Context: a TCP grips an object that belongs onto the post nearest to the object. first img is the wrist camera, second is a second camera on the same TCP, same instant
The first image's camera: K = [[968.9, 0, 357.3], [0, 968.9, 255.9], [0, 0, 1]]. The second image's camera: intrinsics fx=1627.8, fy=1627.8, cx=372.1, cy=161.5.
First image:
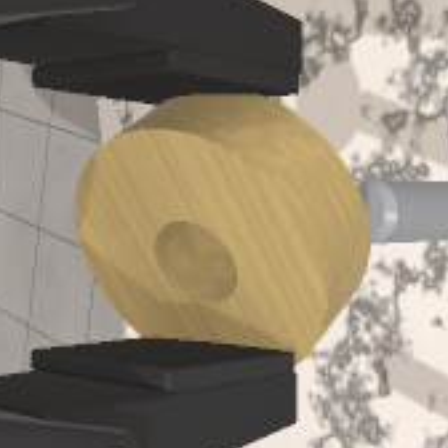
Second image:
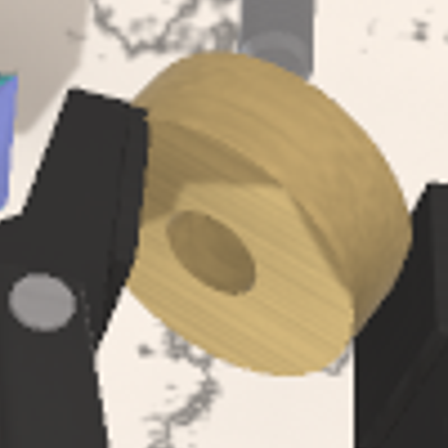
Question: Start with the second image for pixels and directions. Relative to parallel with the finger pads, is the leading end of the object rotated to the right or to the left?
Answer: Right

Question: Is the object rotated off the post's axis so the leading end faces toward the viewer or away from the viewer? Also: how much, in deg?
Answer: Toward, 5 degrees

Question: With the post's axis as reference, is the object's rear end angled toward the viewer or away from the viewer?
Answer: Away

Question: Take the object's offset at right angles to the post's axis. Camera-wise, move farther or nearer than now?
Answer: Farther

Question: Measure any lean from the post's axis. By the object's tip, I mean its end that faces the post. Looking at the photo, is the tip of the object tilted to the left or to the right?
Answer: To the right.

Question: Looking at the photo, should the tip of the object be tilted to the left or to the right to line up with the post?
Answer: To the left.

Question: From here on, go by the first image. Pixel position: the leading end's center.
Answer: (248, 211)

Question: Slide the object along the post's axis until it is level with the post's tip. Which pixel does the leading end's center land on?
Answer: (359, 211)

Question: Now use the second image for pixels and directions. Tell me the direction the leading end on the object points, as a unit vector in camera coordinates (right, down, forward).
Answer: [0.49, -0.59, 0.64]

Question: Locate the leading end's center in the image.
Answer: (275, 181)

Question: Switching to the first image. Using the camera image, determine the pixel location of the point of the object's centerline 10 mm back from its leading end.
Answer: (198, 260)

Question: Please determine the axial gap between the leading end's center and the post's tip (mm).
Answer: 18 mm

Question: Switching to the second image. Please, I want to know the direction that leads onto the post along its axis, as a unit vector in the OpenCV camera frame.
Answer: [-0.03, -0.65, 0.76]

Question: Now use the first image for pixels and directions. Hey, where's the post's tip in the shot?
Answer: (366, 211)

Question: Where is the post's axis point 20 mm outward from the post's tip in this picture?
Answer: (241, 212)

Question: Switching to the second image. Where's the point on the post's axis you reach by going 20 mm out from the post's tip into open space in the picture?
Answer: (270, 203)

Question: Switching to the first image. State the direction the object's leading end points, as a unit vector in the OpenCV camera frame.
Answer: [0.40, -0.51, 0.76]

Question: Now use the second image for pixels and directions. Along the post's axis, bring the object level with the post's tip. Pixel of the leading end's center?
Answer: (279, 61)

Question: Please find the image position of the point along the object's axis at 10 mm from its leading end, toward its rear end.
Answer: (214, 249)

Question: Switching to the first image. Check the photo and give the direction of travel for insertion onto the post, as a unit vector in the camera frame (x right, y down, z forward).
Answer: [0.66, -0.04, 0.75]

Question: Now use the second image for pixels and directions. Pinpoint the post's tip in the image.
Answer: (275, 69)

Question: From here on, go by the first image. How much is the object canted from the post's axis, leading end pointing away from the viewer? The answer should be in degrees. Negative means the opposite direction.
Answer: 14
